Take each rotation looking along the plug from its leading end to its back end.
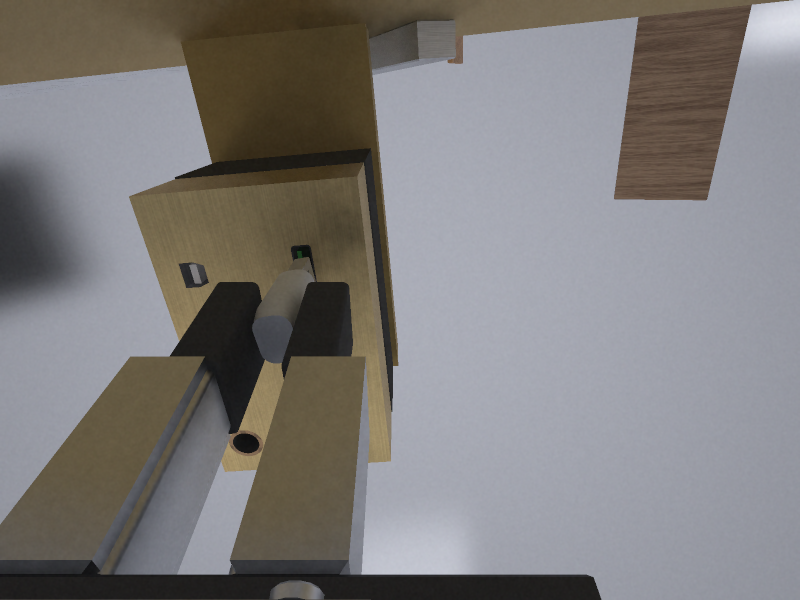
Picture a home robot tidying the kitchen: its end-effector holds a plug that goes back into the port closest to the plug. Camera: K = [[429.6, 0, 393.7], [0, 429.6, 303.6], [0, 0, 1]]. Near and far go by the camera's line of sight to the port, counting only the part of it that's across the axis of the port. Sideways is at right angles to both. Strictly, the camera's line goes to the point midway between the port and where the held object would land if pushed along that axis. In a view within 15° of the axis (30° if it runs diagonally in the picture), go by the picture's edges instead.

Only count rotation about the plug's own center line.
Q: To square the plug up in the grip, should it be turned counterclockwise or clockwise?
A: Counterclockwise

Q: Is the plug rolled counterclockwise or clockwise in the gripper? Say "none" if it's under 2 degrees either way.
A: Clockwise
